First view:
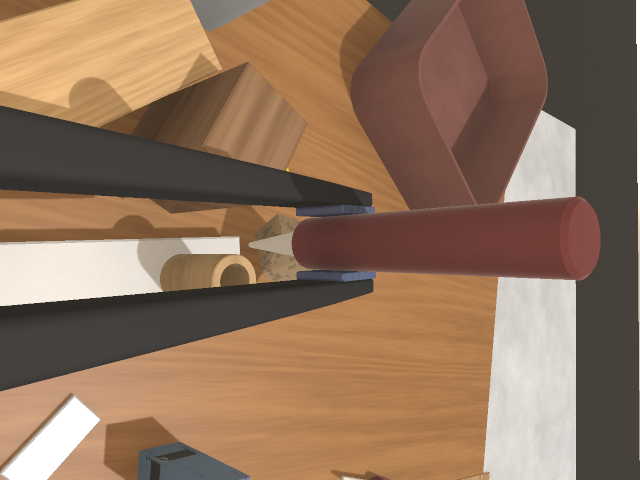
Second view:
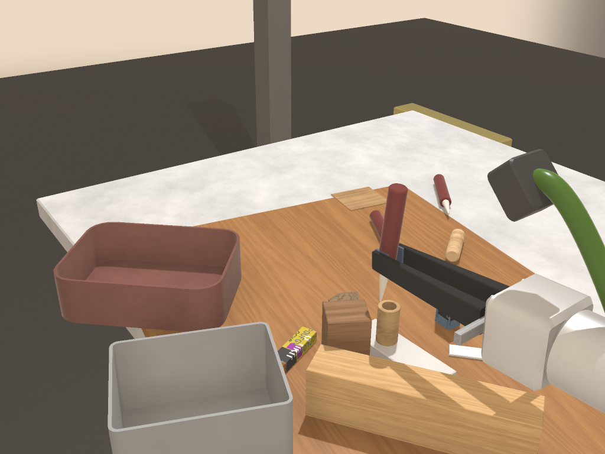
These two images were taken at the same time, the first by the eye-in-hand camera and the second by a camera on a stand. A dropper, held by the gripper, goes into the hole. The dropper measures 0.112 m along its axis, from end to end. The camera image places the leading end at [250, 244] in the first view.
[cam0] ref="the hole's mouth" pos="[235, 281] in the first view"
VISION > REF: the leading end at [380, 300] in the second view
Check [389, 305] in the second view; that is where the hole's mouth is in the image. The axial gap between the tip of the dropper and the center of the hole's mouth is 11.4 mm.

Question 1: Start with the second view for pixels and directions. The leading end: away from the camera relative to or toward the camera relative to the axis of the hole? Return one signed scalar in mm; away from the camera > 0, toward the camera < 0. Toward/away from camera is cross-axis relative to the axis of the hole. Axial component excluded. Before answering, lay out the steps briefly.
The second view: leading end at [380, 300], hole at [389, 305]
The first view: leading end at [250, 244], hole at [235, 281]
Let g be the gap along the axis, d the offset away from the second view's camera, and s the offset to the right in the second view
s ≈ -8.1 mm
In the second view it looks 3.5 mm out along the axis: 0.83 g + 0.56 d = 3.5
In the first view it looks -13.0 mm across the axis (down is positive): 0.64 d + 0.77 s = -13.0
Solving: g = 11.3 mm, d = -10.6 mm
Answer: -10.6

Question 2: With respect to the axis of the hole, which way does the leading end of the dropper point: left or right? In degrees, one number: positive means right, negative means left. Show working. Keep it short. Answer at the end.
Leading end at [380, 300]
50 mm back along its center line: [387, 253]
If it were straight, that would be at [383, 250]
The difference has a component of 4.3 px right
At about 1.22 px/mm, that's 4.3 / 1.22 = 3.5 mm
Its back end leans asin(3.5 / 50) = 4° that way, so its leading end points left
Answer: -4

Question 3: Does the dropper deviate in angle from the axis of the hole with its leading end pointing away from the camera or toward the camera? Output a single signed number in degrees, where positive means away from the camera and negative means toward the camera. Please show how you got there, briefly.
If it were straight, the dropper would be seen about 56° from end-on
It's seen about 52° from end-on
Its back end leans 56 - 52 = 4° toward the camera, so its leading end points away from the camera
Answer: +4

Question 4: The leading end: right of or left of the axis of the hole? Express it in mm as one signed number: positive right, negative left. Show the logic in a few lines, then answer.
Leading end at [380, 300], hole at [389, 305]
Gap along the axis ≈ 11.4 mm
Pushed straight in, it lands at [379, 311]
Its miss has a component of 9.3 px left
Scale that way ≈ 1.15 px/mm
Offset = 9.3 / 1.15 = 8.1 mm
Answer: -8.1
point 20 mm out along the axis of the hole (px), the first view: [270, 283]
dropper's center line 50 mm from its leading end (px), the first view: [349, 242]
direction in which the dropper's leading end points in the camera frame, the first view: [-0.64, 0.02, 0.77]
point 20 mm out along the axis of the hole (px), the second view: [390, 286]
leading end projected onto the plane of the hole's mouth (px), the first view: [231, 245]

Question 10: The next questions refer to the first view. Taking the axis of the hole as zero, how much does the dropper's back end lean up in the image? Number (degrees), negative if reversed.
0
